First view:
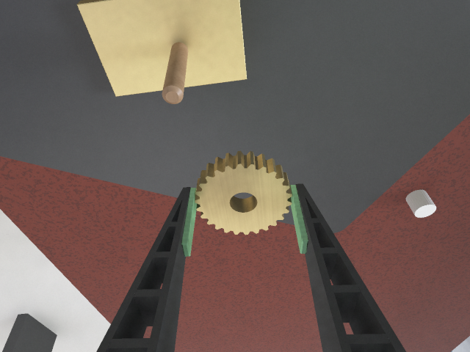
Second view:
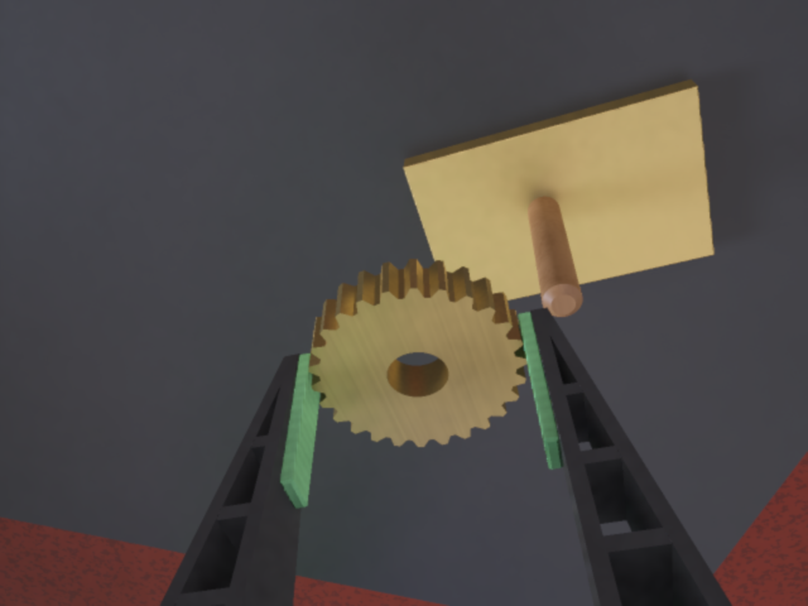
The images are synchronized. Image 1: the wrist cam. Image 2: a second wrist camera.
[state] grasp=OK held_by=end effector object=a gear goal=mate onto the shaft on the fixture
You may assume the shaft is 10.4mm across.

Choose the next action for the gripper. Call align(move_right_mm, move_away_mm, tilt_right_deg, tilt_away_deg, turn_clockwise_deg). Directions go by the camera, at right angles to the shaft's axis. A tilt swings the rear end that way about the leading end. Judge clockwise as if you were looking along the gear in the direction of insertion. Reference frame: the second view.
align(33.5, 21.2, -4, -5, 0)
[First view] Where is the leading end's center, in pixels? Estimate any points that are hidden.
(243, 188)
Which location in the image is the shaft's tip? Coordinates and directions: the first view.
(172, 97)
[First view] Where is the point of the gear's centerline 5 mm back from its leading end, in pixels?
(243, 196)
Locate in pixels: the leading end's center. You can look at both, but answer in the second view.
(416, 343)
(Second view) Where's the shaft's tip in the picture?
(563, 304)
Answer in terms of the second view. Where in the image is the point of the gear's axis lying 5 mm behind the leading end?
(417, 360)
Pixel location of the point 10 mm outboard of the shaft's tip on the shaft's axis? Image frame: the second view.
(567, 327)
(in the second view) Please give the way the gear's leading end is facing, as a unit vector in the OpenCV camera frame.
[0.00, -0.63, 0.78]
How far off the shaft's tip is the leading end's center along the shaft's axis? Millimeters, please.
41.8 mm
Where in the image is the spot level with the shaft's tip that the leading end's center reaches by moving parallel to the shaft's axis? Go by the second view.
(425, 244)
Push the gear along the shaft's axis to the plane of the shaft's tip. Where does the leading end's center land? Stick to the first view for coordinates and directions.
(237, 133)
